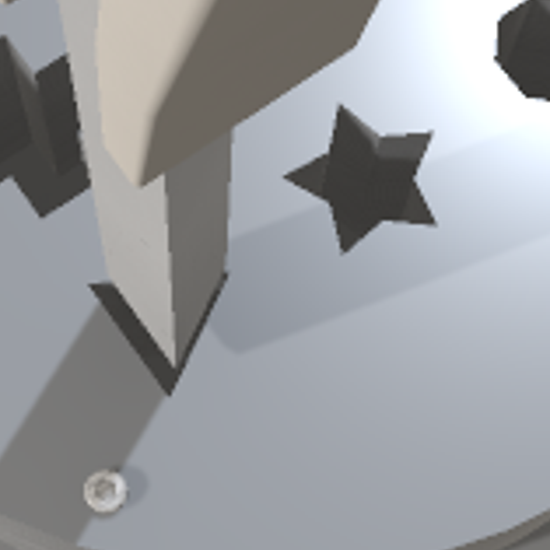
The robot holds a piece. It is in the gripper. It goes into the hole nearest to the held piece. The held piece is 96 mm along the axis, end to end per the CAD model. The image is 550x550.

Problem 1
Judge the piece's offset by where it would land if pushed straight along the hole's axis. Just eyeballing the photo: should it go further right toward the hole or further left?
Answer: It should go further left.
